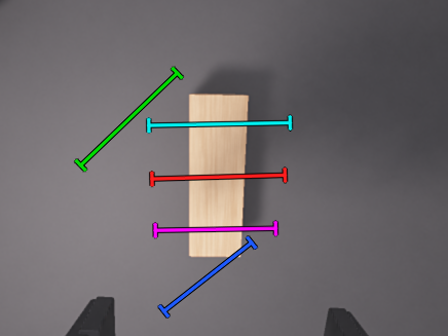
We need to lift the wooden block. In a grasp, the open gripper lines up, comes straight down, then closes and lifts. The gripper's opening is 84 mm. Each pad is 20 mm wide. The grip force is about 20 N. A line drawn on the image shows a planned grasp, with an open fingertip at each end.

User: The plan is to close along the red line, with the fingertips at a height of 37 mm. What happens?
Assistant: It's held firmly, and lifts cleanly.
